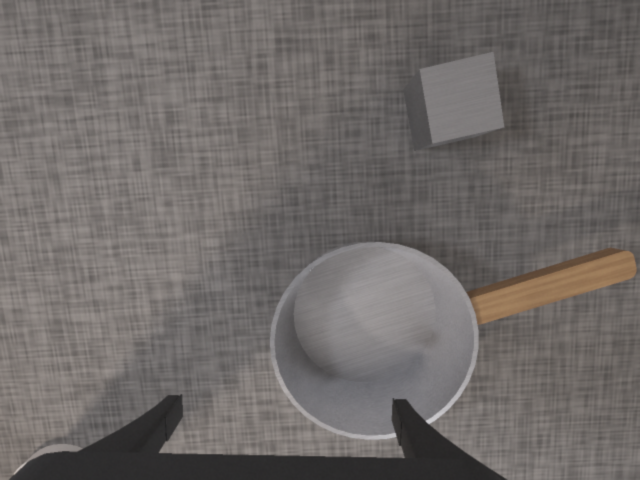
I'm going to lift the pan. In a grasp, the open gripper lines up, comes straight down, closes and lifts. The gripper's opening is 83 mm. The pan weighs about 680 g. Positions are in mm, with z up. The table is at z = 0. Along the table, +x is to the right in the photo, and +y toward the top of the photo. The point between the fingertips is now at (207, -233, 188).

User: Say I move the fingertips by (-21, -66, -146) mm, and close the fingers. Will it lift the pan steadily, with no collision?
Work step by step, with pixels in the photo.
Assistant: Open fingertips: (230, 371) and (330, 373)
Their height above the table: 41 mm
Way in: clear.
The fingers overlap it by 24 mm from their tips.
Width at the pads: 12 mm
Once gripped, the pads press on it about 25° from head-on.
Weight: about 680 g
Center of mass: (374, 321), 81 mm horizontally from the middle of where it's gripped
That's more twist than the pads can resist.
Answer: No.

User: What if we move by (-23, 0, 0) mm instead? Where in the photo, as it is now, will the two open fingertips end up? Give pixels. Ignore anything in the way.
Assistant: (125, 404) and (333, 408)

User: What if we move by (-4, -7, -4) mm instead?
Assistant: (178, 415) and (380, 419)

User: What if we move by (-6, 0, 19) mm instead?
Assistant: (144, 437) and (385, 442)

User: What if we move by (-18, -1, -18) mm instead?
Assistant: (159, 382) and (344, 385)
